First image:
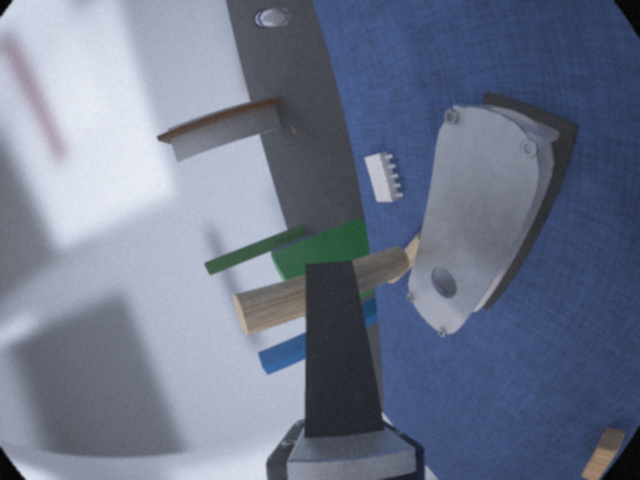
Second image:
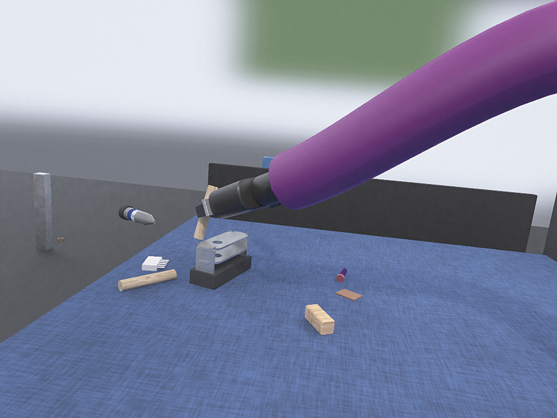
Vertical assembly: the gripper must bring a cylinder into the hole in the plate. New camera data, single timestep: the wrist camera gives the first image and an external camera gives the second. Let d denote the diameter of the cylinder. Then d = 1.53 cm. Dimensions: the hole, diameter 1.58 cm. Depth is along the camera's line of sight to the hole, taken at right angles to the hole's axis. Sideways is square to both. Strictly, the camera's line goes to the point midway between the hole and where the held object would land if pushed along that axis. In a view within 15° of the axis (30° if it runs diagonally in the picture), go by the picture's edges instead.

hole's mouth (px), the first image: [443, 283]
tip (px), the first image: [397, 260]
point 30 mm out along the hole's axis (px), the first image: [392, 318]
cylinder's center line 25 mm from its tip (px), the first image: [363, 274]
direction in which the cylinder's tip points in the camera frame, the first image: [0.85, -0.17, 0.50]
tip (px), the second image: [198, 238]
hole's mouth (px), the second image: [217, 242]
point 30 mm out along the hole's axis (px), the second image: [218, 222]
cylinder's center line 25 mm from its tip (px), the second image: [202, 222]
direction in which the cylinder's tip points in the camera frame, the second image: [-0.27, 0.96, -0.02]
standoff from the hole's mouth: 2.4 mm
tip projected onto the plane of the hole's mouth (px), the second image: [198, 240]
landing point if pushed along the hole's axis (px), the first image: [401, 259]
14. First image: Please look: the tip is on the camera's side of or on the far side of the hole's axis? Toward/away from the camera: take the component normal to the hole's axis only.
far side
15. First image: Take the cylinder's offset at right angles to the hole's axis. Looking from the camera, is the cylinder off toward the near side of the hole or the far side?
Far side
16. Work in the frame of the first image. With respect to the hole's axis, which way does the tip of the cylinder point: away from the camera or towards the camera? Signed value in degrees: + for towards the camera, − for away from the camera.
-17
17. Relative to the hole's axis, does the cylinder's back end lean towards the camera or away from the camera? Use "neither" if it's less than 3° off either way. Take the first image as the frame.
towards
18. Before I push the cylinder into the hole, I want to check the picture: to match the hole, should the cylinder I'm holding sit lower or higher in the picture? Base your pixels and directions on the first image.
lower
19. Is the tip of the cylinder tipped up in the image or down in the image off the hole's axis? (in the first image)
down
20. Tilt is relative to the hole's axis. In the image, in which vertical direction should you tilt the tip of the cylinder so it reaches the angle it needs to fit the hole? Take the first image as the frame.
Up
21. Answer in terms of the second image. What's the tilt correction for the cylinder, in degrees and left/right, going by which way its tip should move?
13° right
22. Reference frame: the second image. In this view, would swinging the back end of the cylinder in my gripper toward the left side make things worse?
No
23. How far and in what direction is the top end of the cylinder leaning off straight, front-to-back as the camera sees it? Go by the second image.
11° away from the camera
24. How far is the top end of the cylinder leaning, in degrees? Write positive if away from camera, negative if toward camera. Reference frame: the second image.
+11°
